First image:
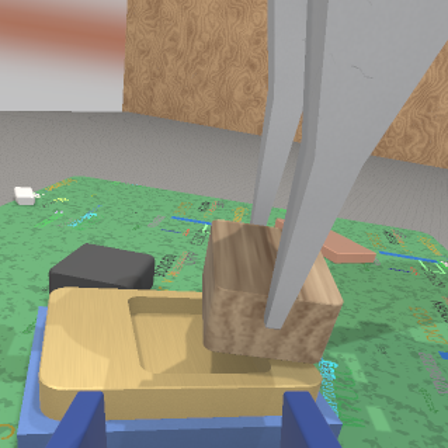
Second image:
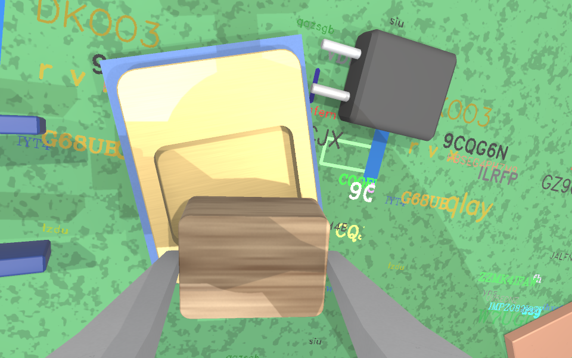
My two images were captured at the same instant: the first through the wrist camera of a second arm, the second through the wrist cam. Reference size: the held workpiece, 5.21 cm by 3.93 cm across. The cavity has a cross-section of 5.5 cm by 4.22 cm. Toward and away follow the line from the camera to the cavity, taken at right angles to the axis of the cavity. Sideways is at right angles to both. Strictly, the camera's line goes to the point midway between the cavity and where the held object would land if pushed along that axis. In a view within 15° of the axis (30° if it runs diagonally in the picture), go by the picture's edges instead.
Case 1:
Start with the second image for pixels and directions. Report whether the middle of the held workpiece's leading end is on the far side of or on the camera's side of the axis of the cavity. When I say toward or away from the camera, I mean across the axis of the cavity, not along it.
far side
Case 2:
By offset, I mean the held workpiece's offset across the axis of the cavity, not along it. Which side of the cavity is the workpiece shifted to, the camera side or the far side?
The far side, 23.5 mm.
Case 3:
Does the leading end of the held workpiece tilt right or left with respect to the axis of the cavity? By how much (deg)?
right, 7.7°
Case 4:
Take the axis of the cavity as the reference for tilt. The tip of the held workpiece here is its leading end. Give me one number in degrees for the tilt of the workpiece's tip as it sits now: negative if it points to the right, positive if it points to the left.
-7.7°
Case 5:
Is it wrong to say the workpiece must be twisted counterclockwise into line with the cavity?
No
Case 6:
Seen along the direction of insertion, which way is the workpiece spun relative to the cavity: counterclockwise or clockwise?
It's spun clockwise.
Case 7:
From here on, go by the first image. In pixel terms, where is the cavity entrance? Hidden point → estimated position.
(193, 330)
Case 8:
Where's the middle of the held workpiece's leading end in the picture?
(255, 313)
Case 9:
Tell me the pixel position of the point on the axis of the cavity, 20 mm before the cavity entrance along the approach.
(200, 277)
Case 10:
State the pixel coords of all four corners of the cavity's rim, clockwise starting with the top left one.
(126, 296), (230, 299), (275, 373), (141, 373)
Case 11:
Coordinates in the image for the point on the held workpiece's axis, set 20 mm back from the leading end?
(268, 264)
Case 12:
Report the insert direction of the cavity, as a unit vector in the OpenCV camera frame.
[-0.12, 0.86, 0.49]
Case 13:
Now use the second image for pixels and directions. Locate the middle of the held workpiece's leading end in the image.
(252, 242)
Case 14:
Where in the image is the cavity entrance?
(233, 186)
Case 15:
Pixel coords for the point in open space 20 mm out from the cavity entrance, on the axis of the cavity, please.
(239, 201)
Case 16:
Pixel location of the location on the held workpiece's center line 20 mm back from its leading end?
(254, 265)
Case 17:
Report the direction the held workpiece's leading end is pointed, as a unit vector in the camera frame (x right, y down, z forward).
[-0.10, -0.26, 0.96]
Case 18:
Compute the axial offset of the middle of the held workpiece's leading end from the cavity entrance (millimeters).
5.5 mm
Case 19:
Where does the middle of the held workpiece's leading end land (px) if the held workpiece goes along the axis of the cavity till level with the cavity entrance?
(250, 237)
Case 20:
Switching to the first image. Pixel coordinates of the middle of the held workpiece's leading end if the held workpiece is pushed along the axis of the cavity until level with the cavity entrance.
(252, 326)
